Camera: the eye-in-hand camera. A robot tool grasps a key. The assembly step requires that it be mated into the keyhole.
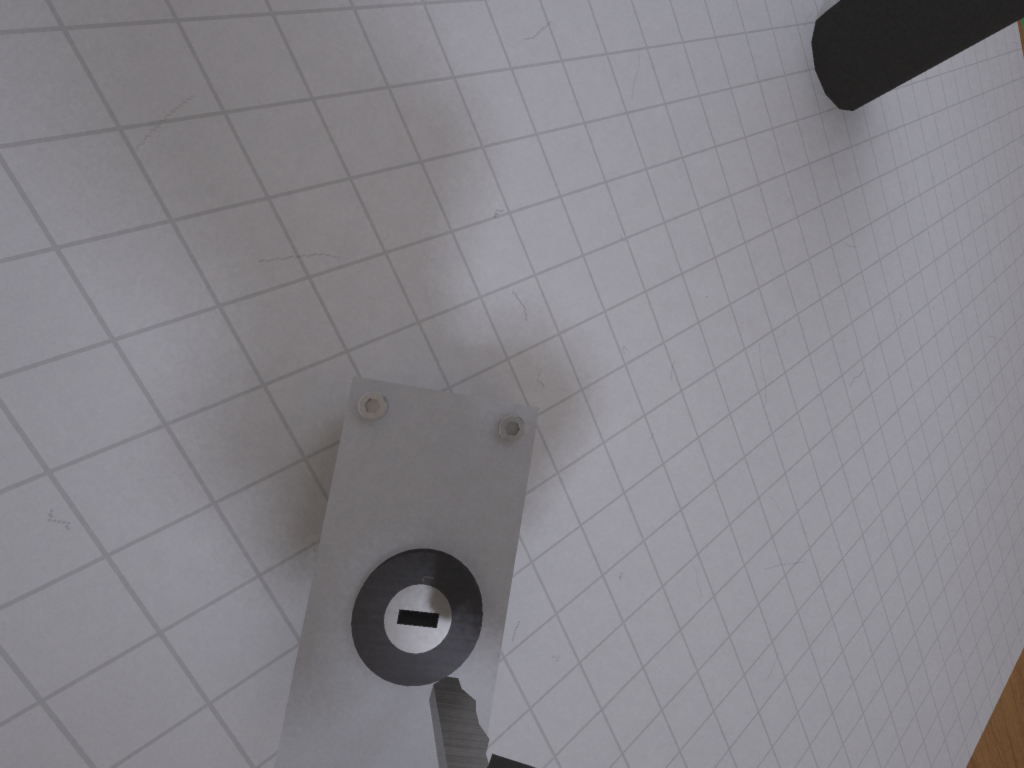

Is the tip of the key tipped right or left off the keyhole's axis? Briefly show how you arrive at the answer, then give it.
Tip at (450, 684)
10 mm back along its center line: (459, 723)
If it were straight, that would be at (447, 733)
The difference has a component of 11.4 px right
At about 6.77 px/mm, that's 11.4 / 6.77 = 1.7 mm
Its tail end leans asin(1.7 / 10) = 10° that way, so its tip points left
So: Left
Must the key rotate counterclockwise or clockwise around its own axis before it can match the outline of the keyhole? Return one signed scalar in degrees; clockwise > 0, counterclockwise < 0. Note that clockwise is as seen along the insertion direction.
-8
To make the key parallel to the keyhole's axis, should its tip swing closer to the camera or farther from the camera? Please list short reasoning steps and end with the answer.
Tip at (450, 684)
10 mm back along its center line: (459, 723)
If it were straight, that would be at (447, 733)
The difference has a component of 9.4 px closer to the camera
At about 7.24 px/mm, that's 9.4 / 7.24 = 1.3 mm
Its tail end leans asin(1.3 / 10) = 7° that way, so its tip points farther from the camera
So: Closer
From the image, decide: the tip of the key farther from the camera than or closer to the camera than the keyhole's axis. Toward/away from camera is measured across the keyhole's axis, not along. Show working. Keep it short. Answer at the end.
Tip at (450, 684), keyhole at (418, 618)
Gap along the axis ≈ 11.8 mm
Pushed straight in, it lands at (453, 642)
Its miss has a component of 21.5 px farther from the camera
Scale that way ≈ 5.16 px/mm
Offset = 21.5 / 5.16 = 4.2 mm
So: Farther
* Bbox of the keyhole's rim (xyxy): [396, 609, 439, 628]
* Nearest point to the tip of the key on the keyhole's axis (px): (409, 656)
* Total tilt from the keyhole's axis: 12 degrees
